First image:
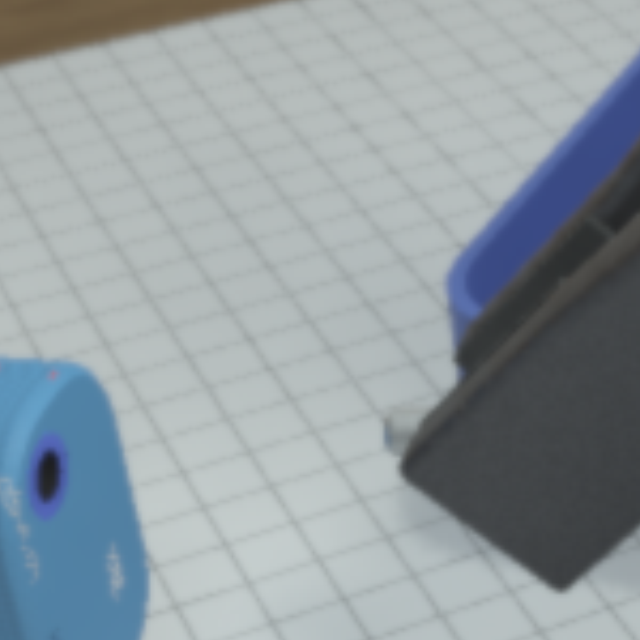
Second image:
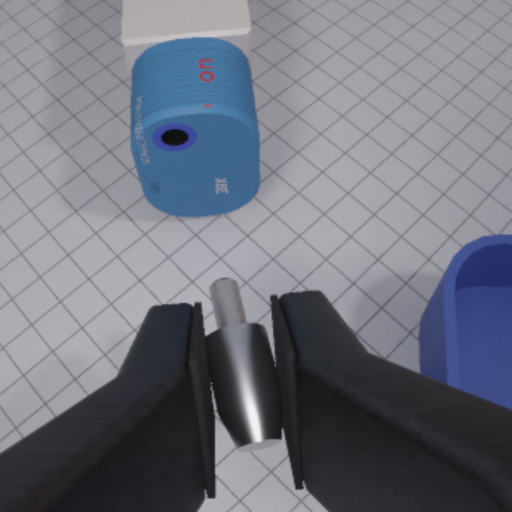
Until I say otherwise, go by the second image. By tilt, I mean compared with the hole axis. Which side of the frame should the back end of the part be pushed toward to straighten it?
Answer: Left
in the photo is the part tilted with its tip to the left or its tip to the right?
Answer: left
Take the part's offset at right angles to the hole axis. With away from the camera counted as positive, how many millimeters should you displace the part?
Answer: 4 mm
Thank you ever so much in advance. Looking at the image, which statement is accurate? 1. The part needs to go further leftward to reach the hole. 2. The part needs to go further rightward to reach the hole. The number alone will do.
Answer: 1
